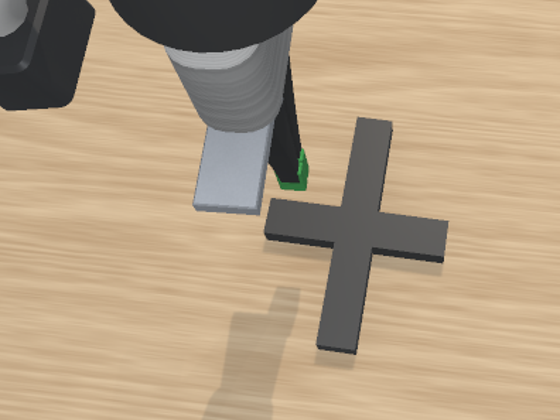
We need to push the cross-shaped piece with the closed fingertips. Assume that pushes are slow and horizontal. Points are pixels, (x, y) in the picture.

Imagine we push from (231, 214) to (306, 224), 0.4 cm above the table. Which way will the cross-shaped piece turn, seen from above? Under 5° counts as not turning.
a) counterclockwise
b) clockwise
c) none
c
